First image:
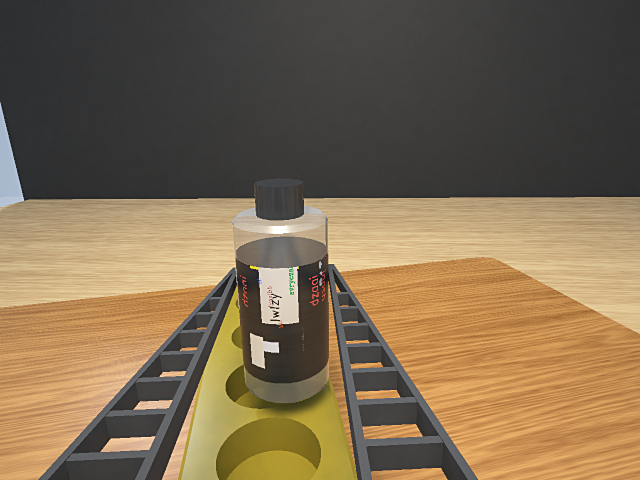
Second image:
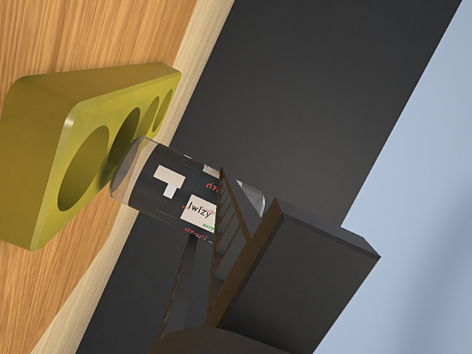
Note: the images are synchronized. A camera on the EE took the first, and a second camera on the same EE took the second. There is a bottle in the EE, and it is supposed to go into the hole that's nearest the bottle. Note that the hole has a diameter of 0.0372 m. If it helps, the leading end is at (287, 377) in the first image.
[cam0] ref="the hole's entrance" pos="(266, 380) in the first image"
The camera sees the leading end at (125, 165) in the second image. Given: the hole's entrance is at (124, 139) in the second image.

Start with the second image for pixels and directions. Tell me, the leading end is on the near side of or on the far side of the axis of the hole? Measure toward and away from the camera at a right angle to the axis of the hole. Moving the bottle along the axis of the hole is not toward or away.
Near side
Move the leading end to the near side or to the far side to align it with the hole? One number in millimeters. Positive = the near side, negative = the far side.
-4
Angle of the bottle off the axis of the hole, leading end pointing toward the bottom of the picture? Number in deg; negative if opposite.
-1
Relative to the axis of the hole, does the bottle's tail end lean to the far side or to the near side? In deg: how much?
Near side, 1°
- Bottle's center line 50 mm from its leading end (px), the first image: (282, 271)
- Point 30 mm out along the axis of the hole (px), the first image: (262, 321)
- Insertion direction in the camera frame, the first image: [0.02, 0.96, 0.29]
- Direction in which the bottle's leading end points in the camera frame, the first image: [0.01, 0.95, 0.31]
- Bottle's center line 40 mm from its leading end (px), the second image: (195, 197)
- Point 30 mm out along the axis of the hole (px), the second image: (176, 163)
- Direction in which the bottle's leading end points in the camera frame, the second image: [-0.89, -0.43, -0.15]
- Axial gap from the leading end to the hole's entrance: 7 mm
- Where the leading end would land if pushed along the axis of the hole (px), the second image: (112, 159)
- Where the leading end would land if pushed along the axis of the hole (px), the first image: (288, 391)
